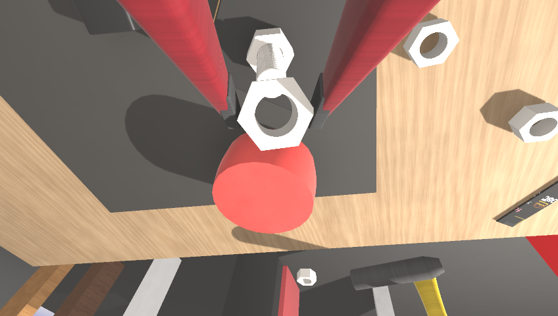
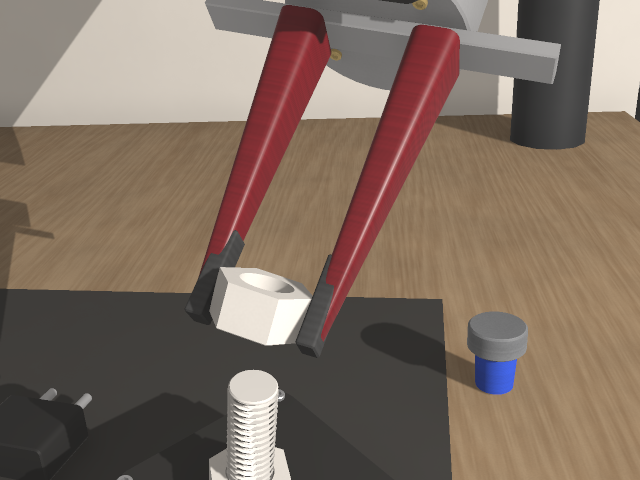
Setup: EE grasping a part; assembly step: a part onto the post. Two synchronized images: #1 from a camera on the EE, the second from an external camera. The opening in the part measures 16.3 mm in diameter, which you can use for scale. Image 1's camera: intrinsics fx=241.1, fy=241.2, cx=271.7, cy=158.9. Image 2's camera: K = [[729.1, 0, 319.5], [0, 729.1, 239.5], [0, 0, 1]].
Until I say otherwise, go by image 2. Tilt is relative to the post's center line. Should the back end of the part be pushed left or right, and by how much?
Left, 13°
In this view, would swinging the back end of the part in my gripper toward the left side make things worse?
No
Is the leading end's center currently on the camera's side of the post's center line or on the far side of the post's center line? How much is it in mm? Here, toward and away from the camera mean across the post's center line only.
1.2 mm to the camera's side
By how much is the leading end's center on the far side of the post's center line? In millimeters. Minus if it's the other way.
-1.2
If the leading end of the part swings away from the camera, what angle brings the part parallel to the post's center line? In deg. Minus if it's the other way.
19
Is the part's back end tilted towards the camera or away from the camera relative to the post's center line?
away
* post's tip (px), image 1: [271, 84]
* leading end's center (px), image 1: [273, 110]
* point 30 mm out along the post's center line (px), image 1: [272, 116]
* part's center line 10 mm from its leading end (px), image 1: [275, 114]
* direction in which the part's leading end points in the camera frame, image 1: [-0.08, -0.32, 0.94]
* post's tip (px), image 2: [253, 385]
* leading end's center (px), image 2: [255, 326]
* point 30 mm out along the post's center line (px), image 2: [256, 306]
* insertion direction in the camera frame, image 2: [-0.08, 0.86, 0.51]
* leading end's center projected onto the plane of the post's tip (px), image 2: [252, 388]
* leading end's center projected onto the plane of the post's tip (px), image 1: [272, 86]
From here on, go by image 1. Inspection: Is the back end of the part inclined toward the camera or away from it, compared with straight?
The back end is inclined 23° toward the camera.
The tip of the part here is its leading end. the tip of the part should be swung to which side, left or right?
right
